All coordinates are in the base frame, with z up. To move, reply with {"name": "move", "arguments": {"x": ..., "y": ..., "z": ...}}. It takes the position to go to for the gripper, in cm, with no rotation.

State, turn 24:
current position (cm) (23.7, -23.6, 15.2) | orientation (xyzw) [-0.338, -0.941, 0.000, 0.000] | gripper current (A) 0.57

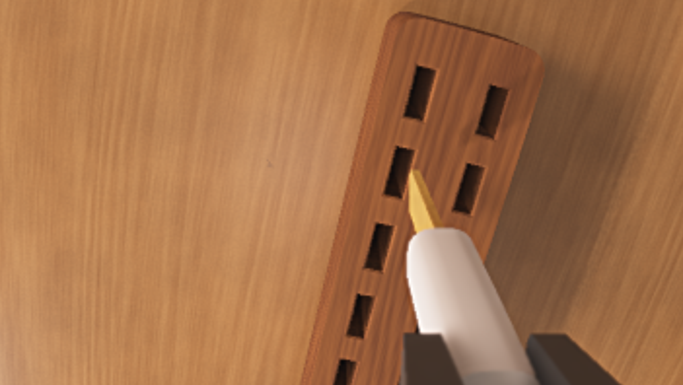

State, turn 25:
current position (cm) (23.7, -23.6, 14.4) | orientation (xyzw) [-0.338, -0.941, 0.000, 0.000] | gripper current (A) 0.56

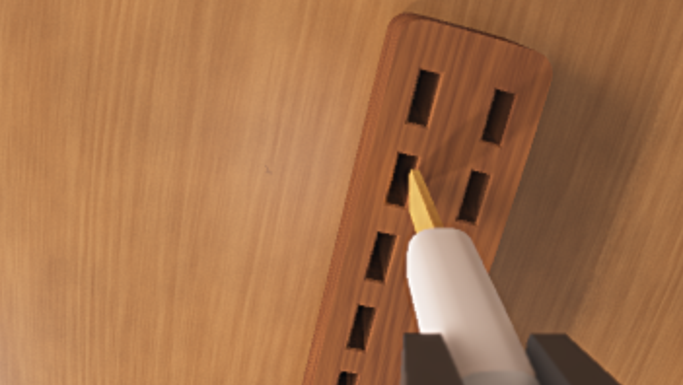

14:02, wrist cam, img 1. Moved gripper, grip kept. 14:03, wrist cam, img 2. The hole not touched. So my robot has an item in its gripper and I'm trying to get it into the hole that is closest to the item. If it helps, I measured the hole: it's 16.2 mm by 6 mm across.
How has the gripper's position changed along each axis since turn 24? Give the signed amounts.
(0.0, 0.0, -0.8)
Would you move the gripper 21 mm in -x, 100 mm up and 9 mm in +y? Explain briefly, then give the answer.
Now at (23.7, -23.6, 14.4)
Move by (-2.1, 0.9, 10.0)
x: 23.7 - 2.1 = 21.6
y: -23.6 + 0.9 = -22.7
z: 14.4 + 10.0 = 24.4
Final answer: {"name": "move", "arguments": {"x": 21.6, "y": -22.7, "z": 24.4}}
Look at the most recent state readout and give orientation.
[-0.338, -0.941, 0.000, 0.000]
